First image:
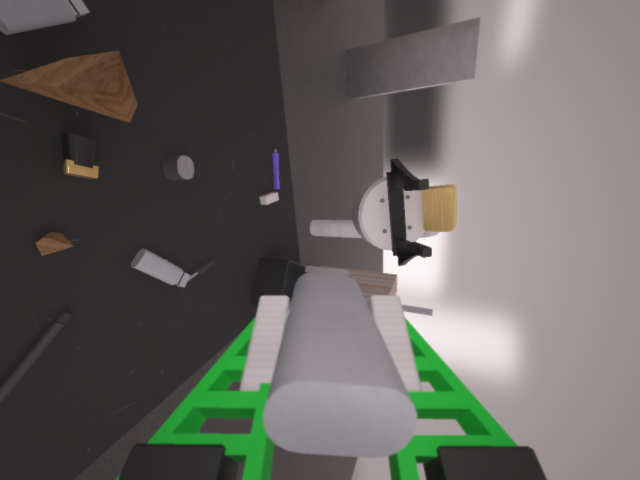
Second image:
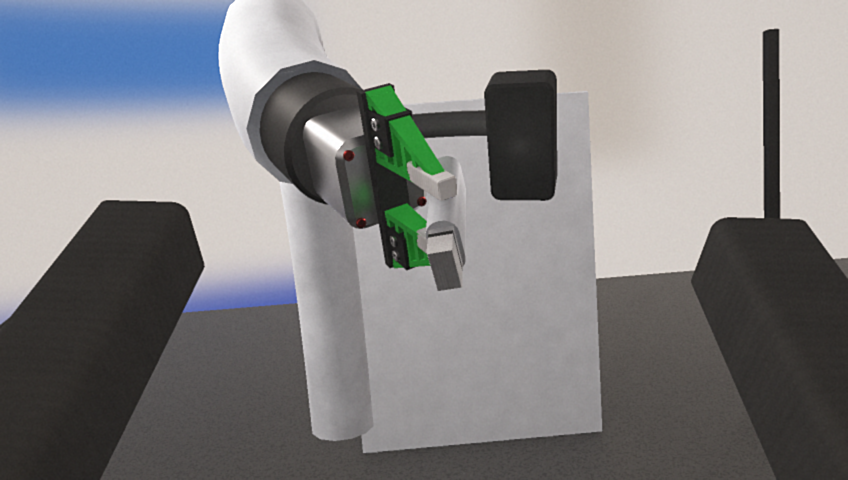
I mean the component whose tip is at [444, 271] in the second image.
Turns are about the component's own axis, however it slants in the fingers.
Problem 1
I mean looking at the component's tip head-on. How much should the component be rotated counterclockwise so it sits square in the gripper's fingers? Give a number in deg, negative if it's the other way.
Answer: -7
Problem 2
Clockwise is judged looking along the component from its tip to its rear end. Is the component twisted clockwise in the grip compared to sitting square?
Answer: No
